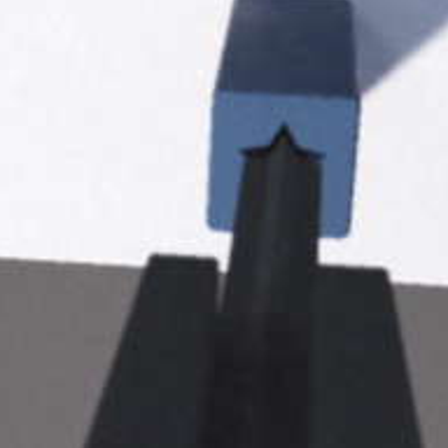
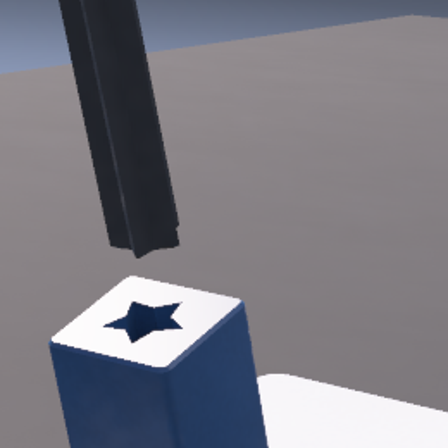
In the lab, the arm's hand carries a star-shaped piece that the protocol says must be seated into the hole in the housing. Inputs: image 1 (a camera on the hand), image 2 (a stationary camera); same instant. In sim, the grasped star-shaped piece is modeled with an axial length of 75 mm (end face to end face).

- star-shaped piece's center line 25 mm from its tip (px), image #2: (102, 11)
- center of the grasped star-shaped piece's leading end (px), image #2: (149, 243)

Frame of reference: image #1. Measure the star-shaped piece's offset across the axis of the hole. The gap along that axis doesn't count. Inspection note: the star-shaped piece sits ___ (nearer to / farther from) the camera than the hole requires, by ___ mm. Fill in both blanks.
Nearer to, 2.4 mm

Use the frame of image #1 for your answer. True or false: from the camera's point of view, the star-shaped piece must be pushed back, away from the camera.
True
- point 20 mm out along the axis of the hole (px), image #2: (113, 144)
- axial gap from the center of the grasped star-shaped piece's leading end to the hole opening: 9.4 mm
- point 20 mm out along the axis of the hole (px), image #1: (277, 235)

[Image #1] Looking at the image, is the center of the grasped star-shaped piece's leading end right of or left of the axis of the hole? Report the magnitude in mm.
right, 0.1 mm

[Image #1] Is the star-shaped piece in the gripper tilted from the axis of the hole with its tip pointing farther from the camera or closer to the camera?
closer

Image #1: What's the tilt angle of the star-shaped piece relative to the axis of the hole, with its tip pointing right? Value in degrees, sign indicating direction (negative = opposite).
0.7
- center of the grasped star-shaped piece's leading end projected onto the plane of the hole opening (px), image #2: (164, 325)
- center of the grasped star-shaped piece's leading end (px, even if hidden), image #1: (282, 172)
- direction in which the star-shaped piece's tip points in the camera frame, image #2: [0.20, 0.89, 0.40]
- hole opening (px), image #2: (145, 320)
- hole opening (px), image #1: (281, 165)
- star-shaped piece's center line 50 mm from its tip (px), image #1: (257, 430)
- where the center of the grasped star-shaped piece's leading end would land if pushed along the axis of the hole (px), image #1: (284, 143)
